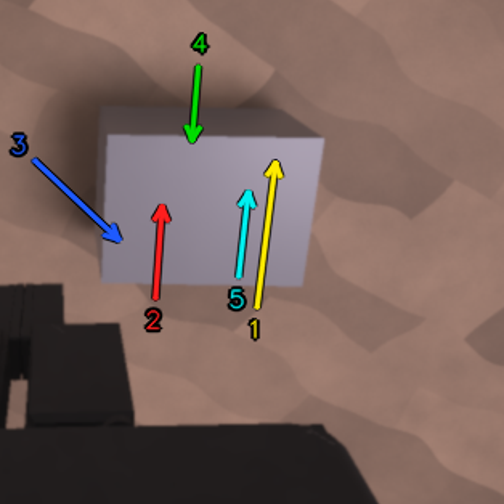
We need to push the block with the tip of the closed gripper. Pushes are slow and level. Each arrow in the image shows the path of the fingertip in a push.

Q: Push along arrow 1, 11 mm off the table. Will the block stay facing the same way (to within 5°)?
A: No
